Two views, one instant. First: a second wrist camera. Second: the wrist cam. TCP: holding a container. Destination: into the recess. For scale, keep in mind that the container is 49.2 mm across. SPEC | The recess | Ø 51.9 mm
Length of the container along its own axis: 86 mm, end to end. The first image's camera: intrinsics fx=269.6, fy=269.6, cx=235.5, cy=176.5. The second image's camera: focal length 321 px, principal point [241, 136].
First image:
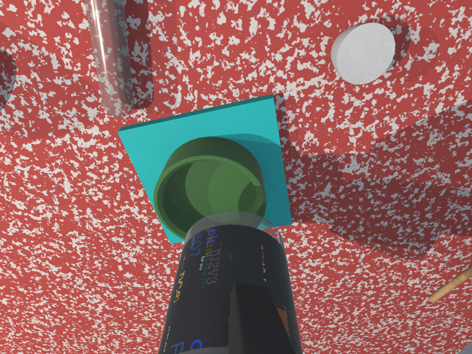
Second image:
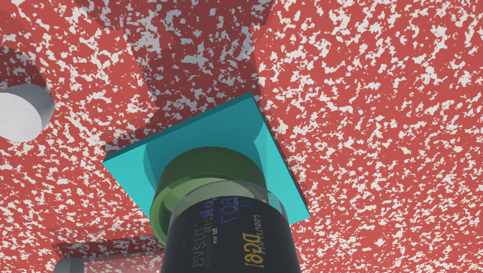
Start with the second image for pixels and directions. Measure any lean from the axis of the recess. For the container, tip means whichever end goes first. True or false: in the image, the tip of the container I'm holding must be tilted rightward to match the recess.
True
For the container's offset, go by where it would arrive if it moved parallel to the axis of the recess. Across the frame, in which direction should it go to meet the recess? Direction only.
left
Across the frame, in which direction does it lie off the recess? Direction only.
right
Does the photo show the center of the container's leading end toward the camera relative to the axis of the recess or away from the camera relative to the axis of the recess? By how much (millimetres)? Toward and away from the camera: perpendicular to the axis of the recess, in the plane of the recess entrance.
toward, 16.0 mm
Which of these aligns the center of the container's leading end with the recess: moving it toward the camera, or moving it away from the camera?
away
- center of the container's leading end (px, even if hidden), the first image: [234, 245]
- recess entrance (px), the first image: [210, 206]
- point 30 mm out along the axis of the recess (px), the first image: [203, 248]
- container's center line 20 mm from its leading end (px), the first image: [232, 280]
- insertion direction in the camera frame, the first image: [0.01, -0.52, 0.86]
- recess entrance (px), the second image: [210, 222]
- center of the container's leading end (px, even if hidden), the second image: [229, 223]
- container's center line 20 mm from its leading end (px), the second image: [230, 262]
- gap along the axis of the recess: 16.2 mm
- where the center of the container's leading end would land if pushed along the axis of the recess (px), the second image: [229, 197]
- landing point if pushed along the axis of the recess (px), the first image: [234, 224]
